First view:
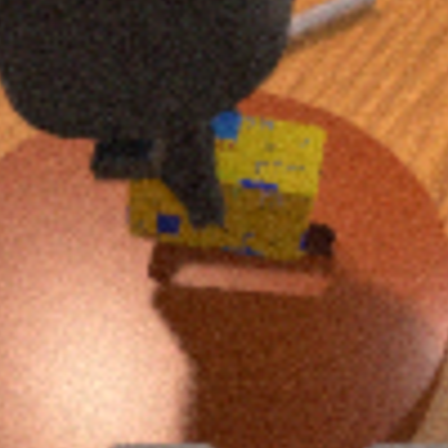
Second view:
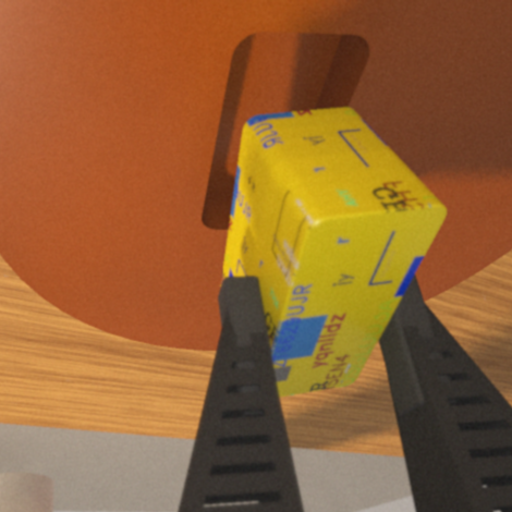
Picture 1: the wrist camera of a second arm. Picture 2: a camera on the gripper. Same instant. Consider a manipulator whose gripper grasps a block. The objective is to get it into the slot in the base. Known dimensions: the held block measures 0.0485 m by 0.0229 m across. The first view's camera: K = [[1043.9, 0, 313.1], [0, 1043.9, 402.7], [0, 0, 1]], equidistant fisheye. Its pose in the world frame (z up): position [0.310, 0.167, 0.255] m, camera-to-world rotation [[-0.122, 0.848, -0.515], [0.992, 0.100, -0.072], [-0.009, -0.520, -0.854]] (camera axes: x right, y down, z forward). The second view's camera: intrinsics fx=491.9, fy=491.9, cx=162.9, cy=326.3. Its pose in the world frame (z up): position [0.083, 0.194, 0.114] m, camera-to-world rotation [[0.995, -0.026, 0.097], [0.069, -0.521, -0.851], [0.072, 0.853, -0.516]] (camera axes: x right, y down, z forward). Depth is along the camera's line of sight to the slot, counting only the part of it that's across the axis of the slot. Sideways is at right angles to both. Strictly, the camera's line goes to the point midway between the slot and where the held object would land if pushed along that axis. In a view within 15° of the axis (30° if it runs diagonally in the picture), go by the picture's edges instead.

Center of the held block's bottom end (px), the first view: (218, 215)
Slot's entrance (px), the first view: (241, 252)
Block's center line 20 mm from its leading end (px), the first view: (223, 173)
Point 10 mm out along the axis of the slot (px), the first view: (239, 229)
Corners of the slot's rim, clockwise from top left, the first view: (163, 210), (337, 224), (326, 297), (143, 281)
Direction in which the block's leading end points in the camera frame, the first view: [-0.14, 0.40, 0.91]
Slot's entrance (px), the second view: (272, 150)
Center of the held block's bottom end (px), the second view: (278, 216)
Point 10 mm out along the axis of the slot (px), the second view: (280, 181)
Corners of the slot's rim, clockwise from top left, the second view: (236, 30), (378, 35), (295, 229), (198, 229)
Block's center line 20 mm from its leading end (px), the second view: (312, 277)
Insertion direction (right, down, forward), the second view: [-0.07, -0.85, 0.52]
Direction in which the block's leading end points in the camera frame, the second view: [-0.19, -0.75, 0.64]
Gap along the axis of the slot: 15.3 mm
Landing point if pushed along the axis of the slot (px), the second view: (266, 169)
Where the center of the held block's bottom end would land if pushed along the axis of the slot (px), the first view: (223, 250)

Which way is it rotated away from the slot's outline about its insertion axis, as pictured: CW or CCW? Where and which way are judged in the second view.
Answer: CCW

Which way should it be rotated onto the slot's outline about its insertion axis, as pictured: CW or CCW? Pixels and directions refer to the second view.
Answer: CW

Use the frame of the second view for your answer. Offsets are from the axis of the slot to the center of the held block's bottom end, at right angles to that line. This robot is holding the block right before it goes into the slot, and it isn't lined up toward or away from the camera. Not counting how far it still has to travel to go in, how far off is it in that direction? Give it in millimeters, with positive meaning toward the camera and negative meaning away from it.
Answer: -4.9 mm

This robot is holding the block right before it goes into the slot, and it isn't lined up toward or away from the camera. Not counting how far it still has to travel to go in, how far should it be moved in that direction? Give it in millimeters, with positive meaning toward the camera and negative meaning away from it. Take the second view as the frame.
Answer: +4.9 mm

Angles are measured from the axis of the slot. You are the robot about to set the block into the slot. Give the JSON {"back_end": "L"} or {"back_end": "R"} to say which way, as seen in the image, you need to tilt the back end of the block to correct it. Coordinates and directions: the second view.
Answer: {"back_end": "L"}

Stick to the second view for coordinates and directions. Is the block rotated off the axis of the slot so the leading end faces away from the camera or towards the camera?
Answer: Away

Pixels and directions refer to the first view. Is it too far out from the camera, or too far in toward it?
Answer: Too far out from the camera, 1.4 mm.
